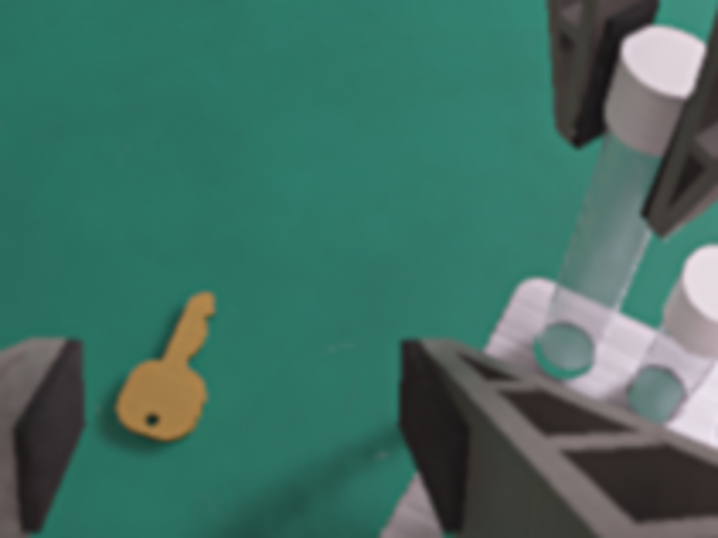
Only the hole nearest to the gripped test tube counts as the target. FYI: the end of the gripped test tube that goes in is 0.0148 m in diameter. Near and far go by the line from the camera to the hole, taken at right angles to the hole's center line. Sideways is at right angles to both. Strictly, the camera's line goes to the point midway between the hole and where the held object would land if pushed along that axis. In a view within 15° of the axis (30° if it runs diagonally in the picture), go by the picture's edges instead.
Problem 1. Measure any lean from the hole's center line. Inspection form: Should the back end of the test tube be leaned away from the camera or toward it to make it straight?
The back end should be leaned 5° toward the camera.

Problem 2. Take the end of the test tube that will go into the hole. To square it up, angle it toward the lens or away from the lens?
Away from the lens

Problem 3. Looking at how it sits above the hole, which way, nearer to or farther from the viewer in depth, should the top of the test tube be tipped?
Toward the viewer
